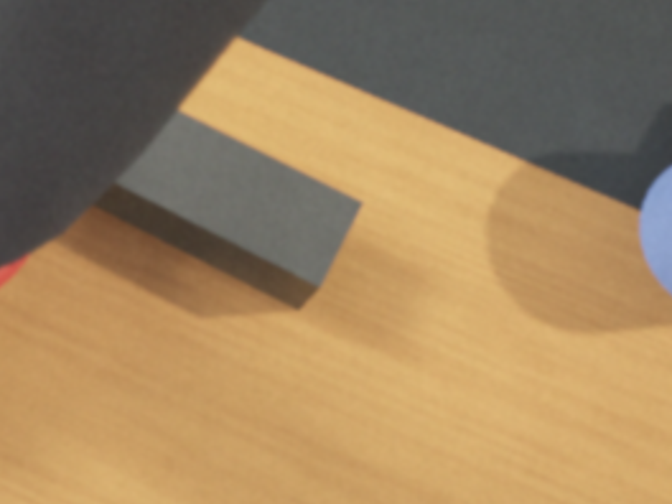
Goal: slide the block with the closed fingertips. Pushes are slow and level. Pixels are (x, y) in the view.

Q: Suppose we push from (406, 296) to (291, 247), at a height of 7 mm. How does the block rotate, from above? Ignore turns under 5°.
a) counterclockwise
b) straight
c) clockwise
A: b
